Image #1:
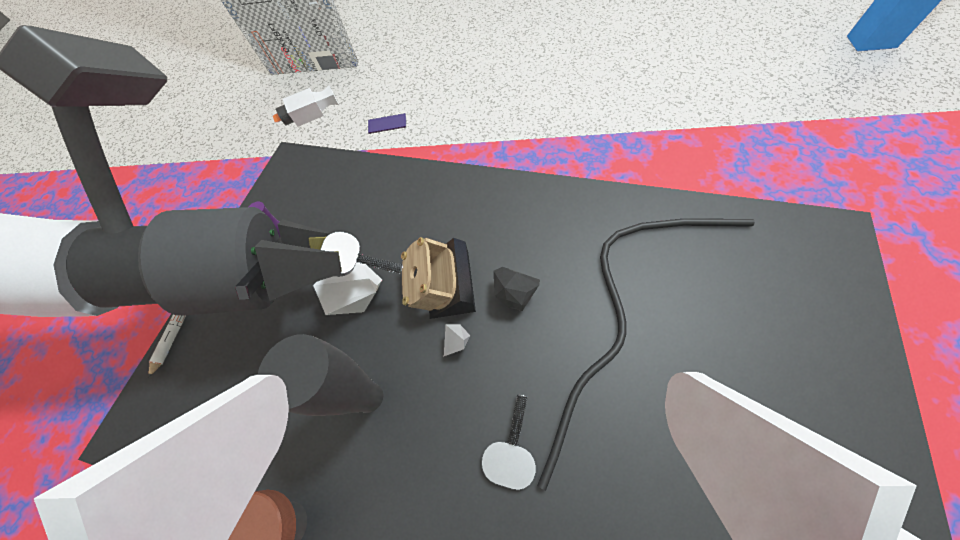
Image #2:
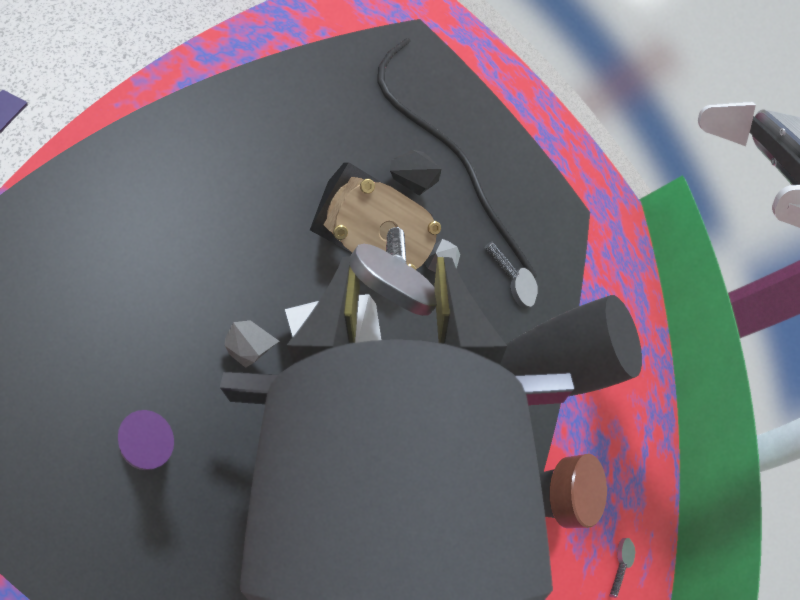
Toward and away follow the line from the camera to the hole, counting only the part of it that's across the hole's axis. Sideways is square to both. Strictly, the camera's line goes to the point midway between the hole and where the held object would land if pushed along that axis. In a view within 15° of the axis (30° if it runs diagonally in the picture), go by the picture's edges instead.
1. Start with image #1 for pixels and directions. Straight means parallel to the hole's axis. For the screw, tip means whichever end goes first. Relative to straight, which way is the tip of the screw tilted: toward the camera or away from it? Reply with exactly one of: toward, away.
toward
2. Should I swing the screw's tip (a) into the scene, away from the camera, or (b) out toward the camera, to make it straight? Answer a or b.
a
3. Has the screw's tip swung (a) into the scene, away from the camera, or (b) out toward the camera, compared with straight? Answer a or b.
b
